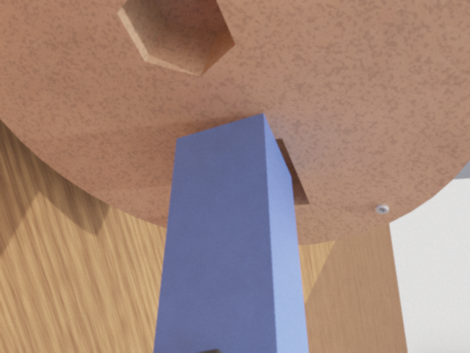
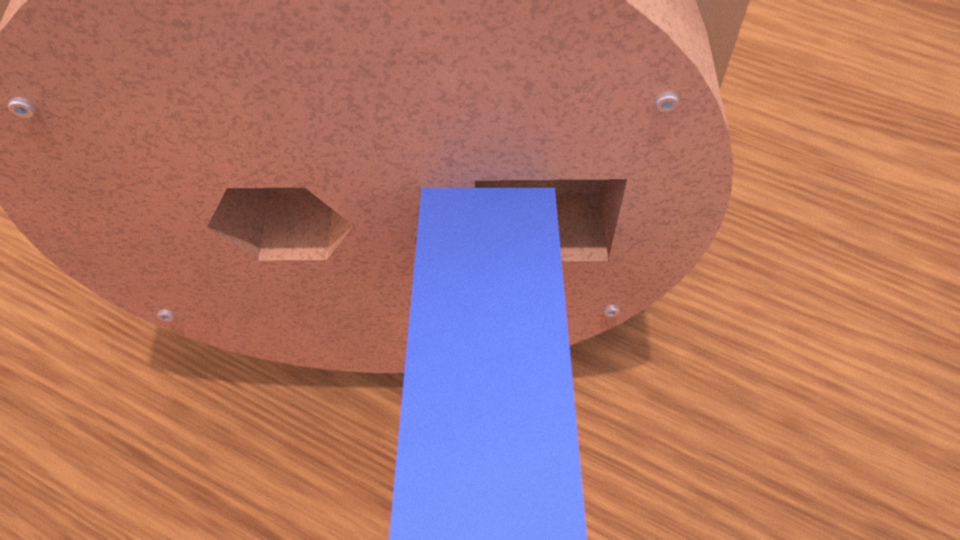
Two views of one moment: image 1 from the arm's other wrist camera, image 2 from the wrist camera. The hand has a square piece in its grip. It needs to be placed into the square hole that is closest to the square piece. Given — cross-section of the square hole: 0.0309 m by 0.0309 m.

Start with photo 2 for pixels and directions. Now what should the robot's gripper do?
Swing the square piece's rear end 13.6° further from the camera, pivoting on its tip. Shift the square piece 13 mm to the right. Then slide it straight in.
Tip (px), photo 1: (235, 158)
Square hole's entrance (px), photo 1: (251, 177)
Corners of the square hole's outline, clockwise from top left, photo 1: (190, 148), (282, 138), (310, 204), (225, 209)
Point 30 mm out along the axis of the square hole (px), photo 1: (231, 254)
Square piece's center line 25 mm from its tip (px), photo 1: (235, 219)
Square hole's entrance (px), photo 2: (546, 223)
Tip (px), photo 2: (488, 237)
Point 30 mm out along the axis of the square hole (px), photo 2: (553, 347)
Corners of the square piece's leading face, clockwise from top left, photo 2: (421, 188), (554, 188), (548, 281), (428, 281)
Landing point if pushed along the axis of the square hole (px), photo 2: (488, 223)
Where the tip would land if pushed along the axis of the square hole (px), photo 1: (238, 150)

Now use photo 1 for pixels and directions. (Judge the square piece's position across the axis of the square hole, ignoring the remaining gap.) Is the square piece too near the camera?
Yes

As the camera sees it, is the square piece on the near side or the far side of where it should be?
the near side

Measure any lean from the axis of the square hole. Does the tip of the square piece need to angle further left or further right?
Further right
